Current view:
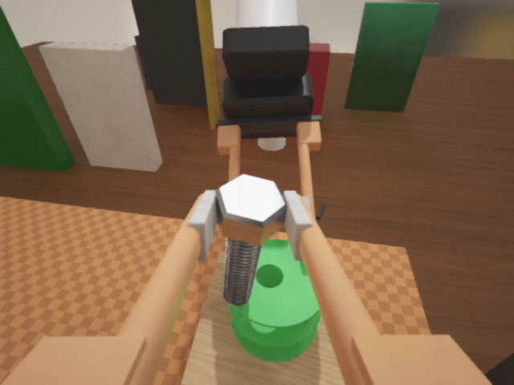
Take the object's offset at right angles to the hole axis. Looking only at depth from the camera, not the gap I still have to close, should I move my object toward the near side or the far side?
Toward the far side.

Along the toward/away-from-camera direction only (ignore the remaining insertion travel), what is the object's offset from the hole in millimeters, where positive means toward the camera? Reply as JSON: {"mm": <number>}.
{"mm": 18.3}

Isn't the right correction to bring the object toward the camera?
No

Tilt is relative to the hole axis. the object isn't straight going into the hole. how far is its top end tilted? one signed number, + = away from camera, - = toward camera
-4°

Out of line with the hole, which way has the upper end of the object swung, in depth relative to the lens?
Toward the lens

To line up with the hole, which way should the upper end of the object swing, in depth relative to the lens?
Away from the lens

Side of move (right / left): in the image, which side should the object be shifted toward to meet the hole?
Right

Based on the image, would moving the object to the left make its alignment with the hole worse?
Yes

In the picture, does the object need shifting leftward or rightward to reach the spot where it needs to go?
It needs shifting rightward.

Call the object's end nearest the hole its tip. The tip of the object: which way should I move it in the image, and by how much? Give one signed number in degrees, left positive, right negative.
-7°
